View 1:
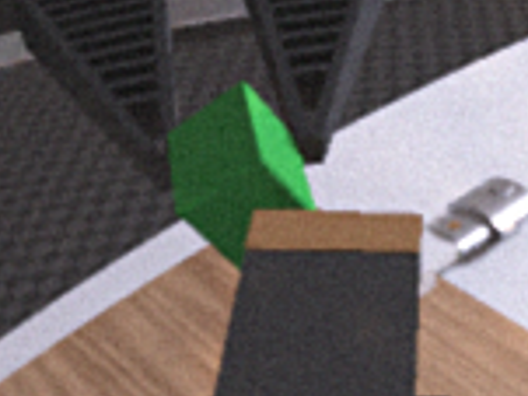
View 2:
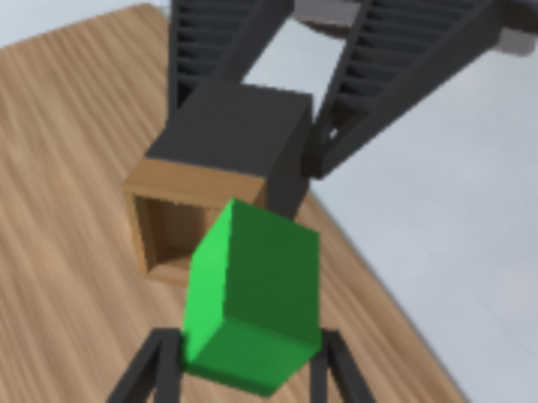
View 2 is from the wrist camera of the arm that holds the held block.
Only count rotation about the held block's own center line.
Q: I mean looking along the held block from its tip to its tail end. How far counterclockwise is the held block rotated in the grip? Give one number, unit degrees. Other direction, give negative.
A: 30

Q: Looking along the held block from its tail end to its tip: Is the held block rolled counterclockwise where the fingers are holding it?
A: No

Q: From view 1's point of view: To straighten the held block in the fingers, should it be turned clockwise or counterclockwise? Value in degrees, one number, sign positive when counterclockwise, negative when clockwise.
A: -30
